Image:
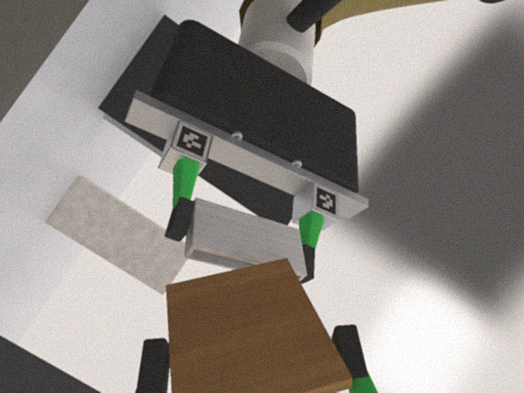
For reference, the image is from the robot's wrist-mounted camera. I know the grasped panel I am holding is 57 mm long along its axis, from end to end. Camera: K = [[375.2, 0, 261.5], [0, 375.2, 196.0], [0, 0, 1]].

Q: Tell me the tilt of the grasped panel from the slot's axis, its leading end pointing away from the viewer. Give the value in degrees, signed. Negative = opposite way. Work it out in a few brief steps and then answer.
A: If it were straight, the grasped panel would be seen about 59° from end-on
It's seen about 39° from end-on
Its tail end leans 59 - 39 = 20° toward the viewer, so its leading end points away from the viewer
Answer: 20
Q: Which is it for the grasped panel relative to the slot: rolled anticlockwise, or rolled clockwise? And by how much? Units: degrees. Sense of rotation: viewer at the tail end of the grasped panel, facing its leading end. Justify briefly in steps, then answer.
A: Across its leading end, its midline runs from [166, 289] to [287, 261]
Matched to the slot, that would run from [169, 261] to [280, 286]
So it's rolled about 30° anticlockwise
Answer: Anticlockwise, 30°
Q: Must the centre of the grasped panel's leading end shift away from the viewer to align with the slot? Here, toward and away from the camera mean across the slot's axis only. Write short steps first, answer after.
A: Leading end at [228, 274], slot at [248, 267]
Gap along the axis ≈ 5.6 mm
Pushed straight in, it lands at [228, 262]
Its miss has a component of 5.3 px toward the viewer
Scale that way ≈ 1.35 px/mm
Offset = 5.3 / 1.35 = 3.9 mm
Answer: Yes
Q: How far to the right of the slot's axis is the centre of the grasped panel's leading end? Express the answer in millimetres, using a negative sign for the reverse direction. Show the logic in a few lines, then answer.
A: Leading end at [228, 274], slot at [248, 267]
Gap along the axis ≈ 5.6 mm
Pushed straight in, it lands at [228, 262]
Its miss has a component of 19.7 px to the left
Scale that way ≈ 2.47 px/mm
Offset = 19.7 / 2.47 = 8.0 mm
Answer: -8.0
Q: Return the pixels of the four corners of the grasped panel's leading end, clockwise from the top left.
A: [165, 284], [287, 257], [287, 265], [167, 293]
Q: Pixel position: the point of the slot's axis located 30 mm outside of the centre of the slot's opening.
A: [252, 339]
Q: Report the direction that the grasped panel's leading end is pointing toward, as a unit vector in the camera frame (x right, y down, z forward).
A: [-0.26, -0.44, 0.86]
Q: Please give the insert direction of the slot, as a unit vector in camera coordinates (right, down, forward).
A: [-0.07, -0.73, 0.68]
